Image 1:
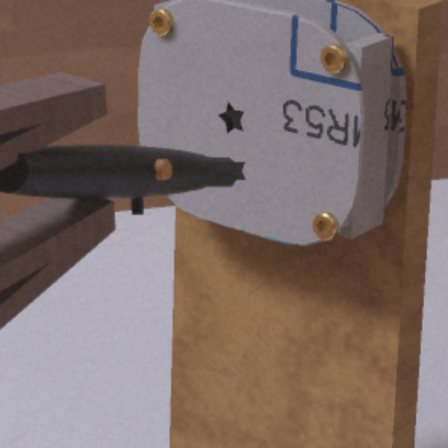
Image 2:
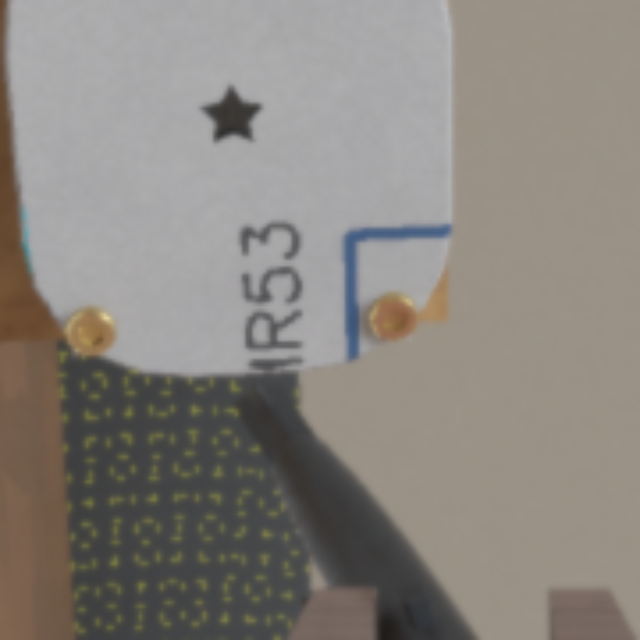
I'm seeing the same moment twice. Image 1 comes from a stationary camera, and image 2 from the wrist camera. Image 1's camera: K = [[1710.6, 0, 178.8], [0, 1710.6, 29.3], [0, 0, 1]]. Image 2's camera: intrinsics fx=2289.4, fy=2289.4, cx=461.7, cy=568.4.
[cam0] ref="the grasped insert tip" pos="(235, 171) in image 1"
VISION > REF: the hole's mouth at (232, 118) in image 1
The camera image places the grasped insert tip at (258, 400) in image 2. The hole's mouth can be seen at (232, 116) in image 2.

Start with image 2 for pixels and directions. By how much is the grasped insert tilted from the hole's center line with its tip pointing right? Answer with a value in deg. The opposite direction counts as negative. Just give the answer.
-15

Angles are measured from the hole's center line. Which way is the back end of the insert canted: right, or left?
It's canted right.

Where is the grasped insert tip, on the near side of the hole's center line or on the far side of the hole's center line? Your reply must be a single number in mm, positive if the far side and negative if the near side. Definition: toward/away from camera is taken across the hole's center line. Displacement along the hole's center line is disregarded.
16.9

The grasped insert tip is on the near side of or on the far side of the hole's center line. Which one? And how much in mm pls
far side, 16.9 mm

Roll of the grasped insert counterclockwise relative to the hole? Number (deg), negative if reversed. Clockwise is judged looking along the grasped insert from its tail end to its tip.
15

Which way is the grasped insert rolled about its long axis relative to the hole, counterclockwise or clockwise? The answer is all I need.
counterclockwise

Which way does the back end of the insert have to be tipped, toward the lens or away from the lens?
Toward the lens
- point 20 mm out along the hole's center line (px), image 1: (156, 146)
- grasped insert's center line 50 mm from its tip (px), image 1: (37, 171)
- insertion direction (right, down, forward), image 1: [0.61, -0.18, 0.77]
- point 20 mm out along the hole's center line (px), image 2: (242, 196)
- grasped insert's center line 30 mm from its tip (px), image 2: (389, 595)
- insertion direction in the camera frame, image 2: [-0.13, -0.49, 0.86]
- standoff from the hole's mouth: 22.4 mm
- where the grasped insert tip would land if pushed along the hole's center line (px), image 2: (246, 295)
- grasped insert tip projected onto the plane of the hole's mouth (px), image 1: (318, 137)
